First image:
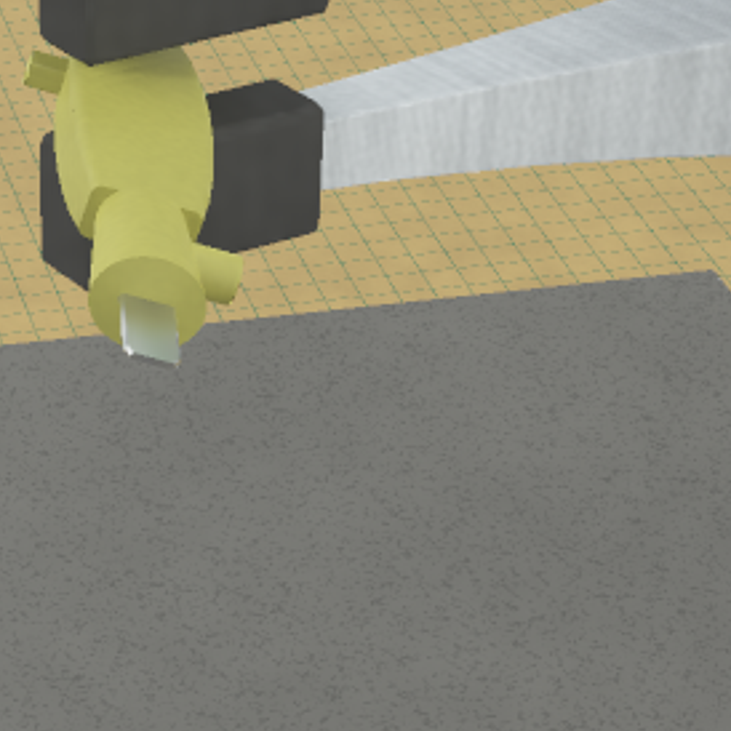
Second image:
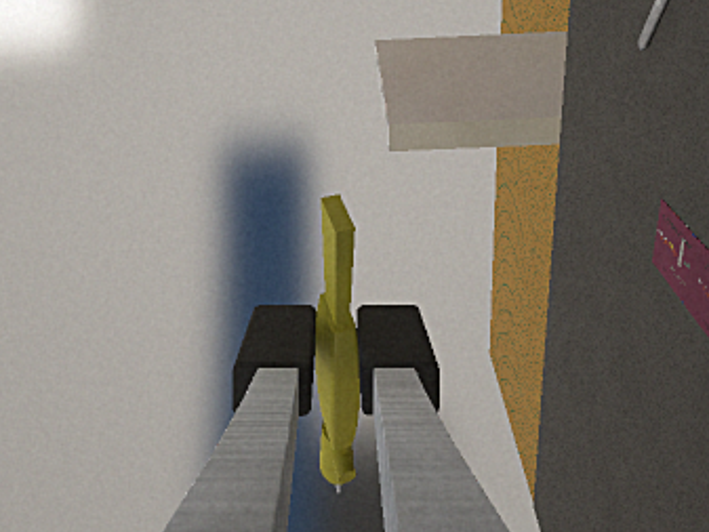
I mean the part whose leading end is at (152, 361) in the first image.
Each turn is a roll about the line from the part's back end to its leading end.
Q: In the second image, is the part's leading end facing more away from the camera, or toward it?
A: away
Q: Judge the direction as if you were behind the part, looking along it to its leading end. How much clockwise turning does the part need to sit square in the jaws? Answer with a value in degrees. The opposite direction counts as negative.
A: 18
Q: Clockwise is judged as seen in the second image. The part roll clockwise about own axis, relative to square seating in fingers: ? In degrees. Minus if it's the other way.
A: -18
